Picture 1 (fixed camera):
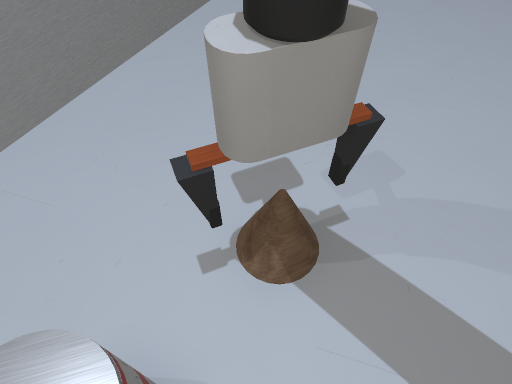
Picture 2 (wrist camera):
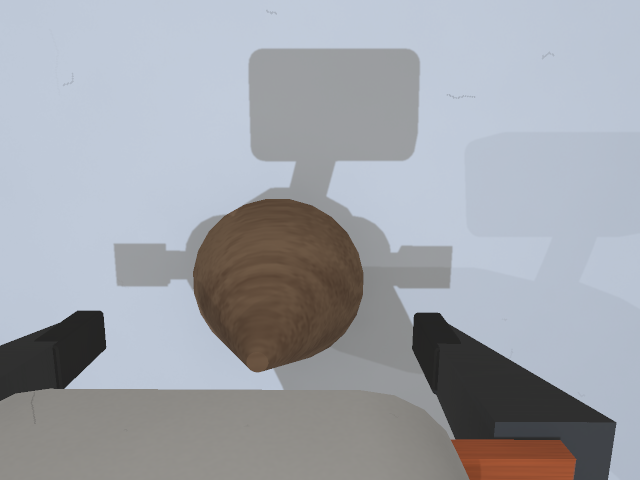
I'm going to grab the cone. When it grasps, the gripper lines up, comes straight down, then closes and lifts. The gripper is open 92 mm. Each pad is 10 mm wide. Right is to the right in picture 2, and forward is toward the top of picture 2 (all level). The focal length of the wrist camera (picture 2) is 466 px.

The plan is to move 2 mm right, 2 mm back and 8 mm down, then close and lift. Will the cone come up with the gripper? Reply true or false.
true

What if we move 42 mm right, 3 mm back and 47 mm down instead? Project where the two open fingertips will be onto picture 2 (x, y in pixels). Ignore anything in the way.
[263, 291] and [492, 293]

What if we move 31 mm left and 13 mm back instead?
[8, 371] and [311, 373]
